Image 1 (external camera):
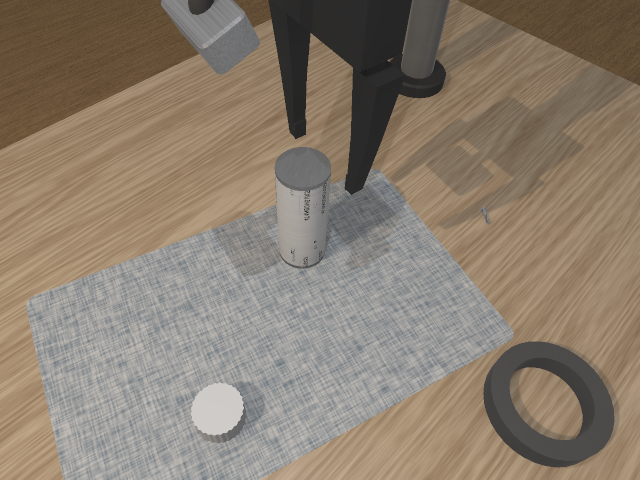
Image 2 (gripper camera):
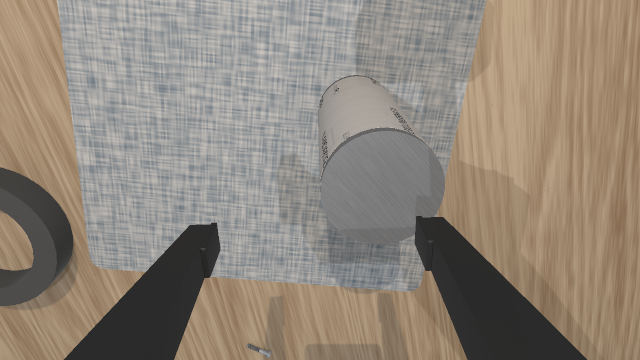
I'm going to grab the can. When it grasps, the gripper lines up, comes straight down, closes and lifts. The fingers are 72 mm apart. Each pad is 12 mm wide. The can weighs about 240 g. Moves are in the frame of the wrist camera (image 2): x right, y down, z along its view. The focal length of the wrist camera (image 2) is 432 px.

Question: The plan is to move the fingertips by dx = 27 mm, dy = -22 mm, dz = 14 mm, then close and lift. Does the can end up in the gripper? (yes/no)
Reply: no

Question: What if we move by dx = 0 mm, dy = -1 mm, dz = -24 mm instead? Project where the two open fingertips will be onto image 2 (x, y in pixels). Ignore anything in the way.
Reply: (201, 241) and (431, 233)

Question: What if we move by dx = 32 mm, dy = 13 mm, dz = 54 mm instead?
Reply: (310, 247) and (456, 243)
